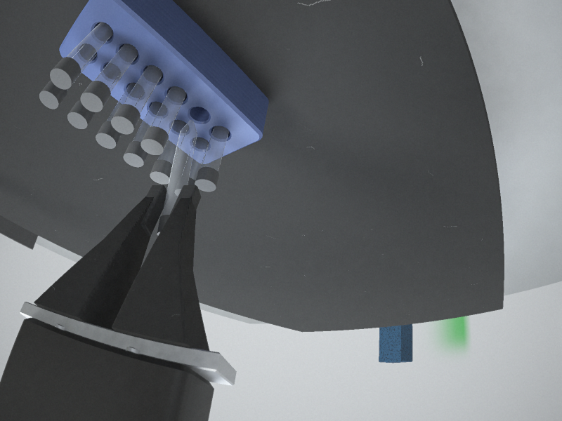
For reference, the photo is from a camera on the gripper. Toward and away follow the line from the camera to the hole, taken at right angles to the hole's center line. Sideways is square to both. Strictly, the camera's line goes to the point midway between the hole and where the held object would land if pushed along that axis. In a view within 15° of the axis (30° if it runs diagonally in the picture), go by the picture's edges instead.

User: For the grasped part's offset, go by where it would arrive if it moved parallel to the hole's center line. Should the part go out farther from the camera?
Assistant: No

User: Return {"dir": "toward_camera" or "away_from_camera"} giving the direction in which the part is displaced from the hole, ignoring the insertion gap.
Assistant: {"dir": "away_from_camera"}

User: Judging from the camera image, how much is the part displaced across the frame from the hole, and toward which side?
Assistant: 2.9 mm toward the left

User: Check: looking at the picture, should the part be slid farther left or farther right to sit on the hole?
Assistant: Farther right

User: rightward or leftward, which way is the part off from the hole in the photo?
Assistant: leftward

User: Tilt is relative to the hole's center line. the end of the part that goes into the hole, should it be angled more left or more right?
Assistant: right

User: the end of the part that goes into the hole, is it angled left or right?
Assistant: left

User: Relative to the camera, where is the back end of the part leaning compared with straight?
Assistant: Away from the camera

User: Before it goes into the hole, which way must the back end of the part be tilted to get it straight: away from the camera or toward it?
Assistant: The back end must be tilted 2.5° toward the camera.
